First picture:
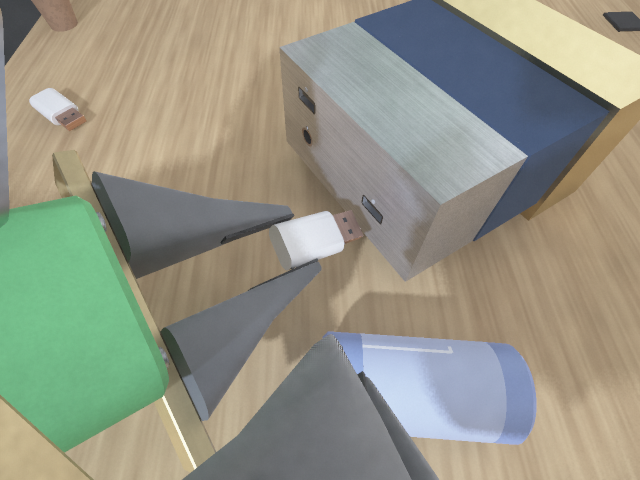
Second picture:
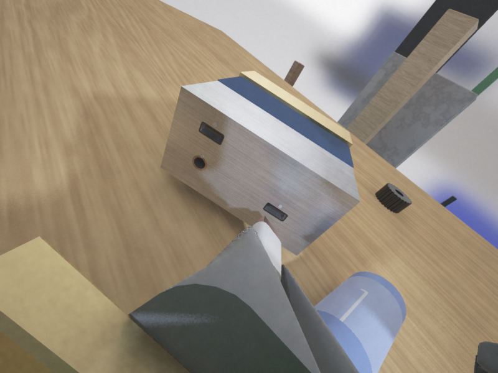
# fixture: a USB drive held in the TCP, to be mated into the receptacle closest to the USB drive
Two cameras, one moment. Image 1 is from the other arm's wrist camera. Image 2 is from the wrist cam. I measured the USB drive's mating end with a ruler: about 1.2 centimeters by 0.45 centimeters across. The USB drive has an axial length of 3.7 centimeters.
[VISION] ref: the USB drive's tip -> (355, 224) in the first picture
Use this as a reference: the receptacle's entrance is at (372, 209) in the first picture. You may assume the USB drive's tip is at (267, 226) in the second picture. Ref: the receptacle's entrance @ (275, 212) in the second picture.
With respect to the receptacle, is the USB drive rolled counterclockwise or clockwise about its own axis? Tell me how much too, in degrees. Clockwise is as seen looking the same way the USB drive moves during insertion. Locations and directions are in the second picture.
Clockwise, 21°
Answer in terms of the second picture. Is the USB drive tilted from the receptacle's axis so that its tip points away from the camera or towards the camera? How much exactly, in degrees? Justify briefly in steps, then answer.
Tip at (267, 226)
20 mm back along its center line: (265, 244)
If it were straight, that would be at (257, 253)
The difference has a component of 9.2 px towards the camera
At about 1.47 px/mm, that's 9.2 / 1.47 = 6.3 mm
Its rear end leans asin(6.3 / 20) = 18° that way, so its tip points away from the camera
Answer: Away, 18°
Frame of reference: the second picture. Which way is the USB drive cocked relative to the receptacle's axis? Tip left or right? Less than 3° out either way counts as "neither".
Left
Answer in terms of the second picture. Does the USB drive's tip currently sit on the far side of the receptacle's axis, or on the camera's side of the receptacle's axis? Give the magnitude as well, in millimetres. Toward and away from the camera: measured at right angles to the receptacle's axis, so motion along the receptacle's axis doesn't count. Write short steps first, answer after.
The second picture: tip at (267, 226), receptacle at (275, 212)
The first picture: tip at (355, 224), receptacle at (372, 209)
Let g be the gap along the axis, d the offset away from the second picture's camera, and s the offset to the right in the second picture
s ≈ -1.2 mm
In the second picture it looks 8.6 mm out along the axis: 0.62 g + 0.78 d + 0.01 s = 8.6
In the first picture it looks 9.0 mm out along the axis: 0.89 g + 0.32 d - 0.31 s = 9.0
Solving: g = 8.0 mm, d = 4.7 mm
Answer: Far side, 4.7 mm
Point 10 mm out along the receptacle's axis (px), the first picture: (352, 219)
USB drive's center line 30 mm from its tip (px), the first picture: (295, 242)
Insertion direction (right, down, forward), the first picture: [0.85, -0.45, 0.28]
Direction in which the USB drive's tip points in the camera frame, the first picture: [0.80, -0.26, 0.55]
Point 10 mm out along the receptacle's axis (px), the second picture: (271, 223)
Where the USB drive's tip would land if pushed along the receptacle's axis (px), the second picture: (271, 217)
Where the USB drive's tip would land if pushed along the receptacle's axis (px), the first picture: (370, 216)
